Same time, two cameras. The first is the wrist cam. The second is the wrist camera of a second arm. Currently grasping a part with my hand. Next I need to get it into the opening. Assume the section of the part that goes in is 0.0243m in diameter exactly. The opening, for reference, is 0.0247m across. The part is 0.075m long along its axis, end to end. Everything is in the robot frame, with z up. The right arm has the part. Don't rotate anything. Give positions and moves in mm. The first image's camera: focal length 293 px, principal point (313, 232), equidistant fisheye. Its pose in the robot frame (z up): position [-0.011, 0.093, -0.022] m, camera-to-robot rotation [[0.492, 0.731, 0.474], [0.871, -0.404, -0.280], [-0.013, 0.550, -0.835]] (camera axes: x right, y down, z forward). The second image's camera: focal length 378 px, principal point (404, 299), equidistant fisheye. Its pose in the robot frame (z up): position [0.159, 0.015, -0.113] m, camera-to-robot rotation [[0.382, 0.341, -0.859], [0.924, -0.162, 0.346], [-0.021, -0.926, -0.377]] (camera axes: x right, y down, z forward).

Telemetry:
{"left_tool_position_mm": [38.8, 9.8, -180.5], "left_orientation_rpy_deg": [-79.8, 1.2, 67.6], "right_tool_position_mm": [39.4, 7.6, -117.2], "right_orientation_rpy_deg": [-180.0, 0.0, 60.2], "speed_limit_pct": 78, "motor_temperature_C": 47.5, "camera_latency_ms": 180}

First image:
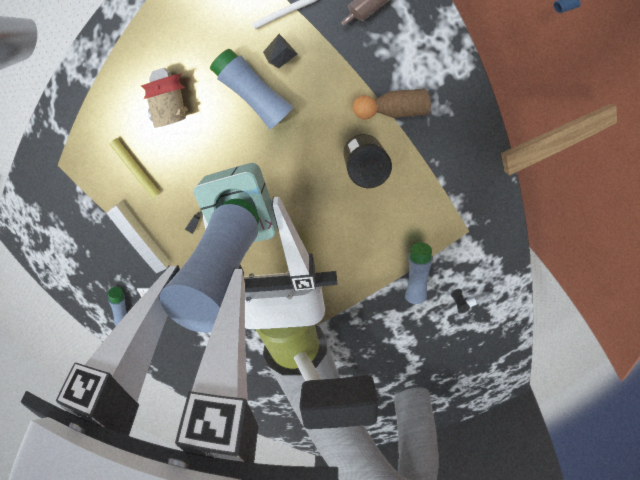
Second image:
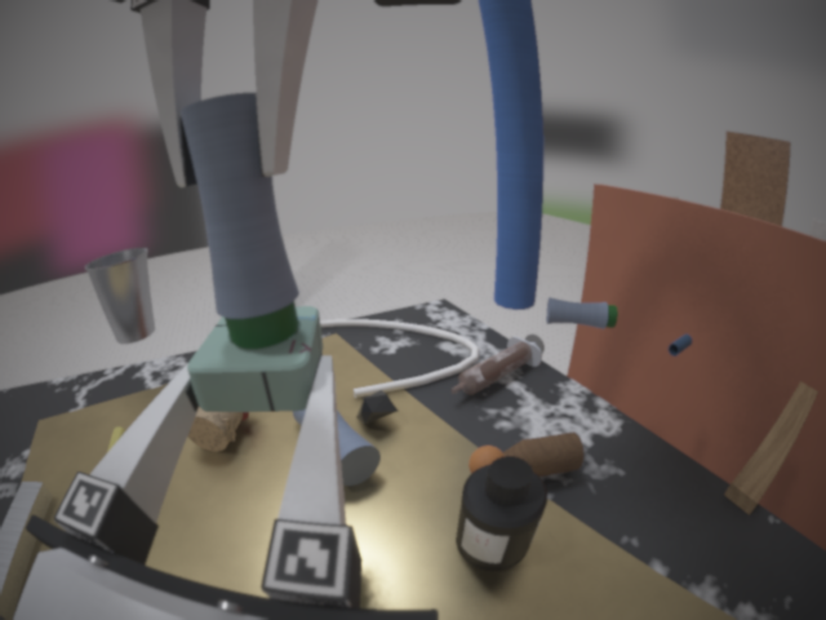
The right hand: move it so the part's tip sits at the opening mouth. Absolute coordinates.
[34.3, 7.4, -118.2]
